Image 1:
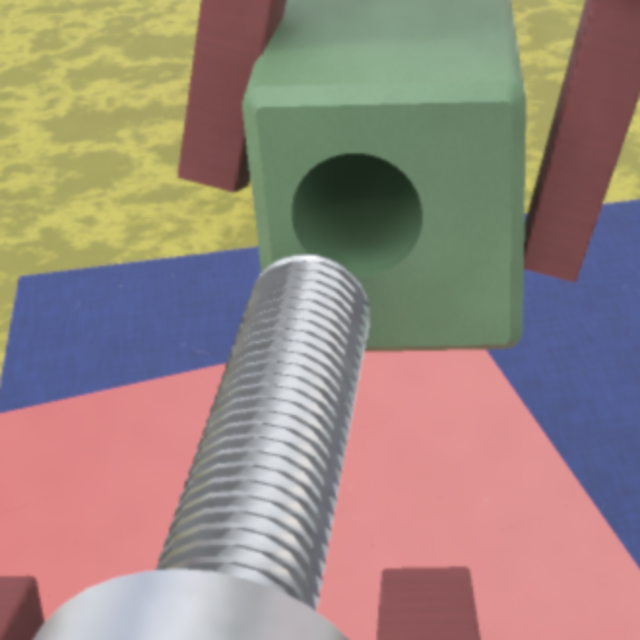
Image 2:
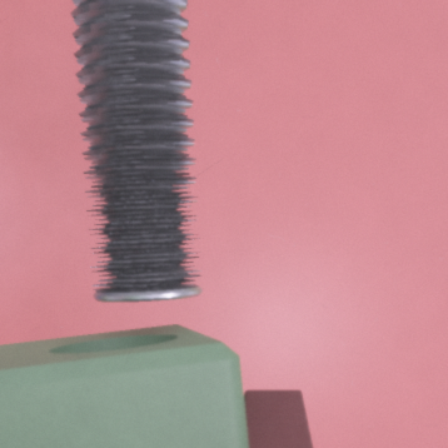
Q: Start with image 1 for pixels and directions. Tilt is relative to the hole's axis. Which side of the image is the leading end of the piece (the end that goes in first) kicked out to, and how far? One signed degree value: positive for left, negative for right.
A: -2.9°
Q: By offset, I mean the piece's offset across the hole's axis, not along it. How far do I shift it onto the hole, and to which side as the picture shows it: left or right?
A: 5.5 mm to the right
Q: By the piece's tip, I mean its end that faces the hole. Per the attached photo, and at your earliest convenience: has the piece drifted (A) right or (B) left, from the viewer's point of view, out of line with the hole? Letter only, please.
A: B
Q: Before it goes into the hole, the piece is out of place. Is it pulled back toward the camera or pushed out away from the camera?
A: Pushed out
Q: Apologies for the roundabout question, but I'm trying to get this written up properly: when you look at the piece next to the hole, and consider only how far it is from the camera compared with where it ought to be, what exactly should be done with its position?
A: Move it closer to the camera
